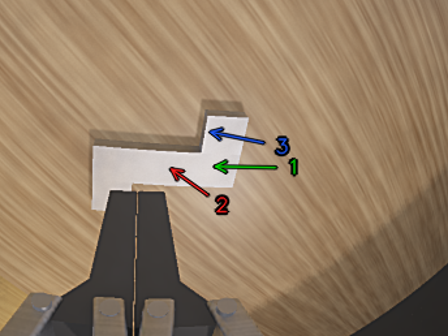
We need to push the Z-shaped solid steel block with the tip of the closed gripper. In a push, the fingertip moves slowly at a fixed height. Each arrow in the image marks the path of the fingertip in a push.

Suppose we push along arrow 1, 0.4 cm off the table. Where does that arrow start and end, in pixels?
From (275, 167) to (215, 166)

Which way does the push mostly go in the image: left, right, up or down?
left

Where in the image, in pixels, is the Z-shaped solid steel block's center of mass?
(165, 164)

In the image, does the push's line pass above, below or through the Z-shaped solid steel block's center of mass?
Through it

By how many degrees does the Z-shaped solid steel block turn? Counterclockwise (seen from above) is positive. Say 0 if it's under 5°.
0
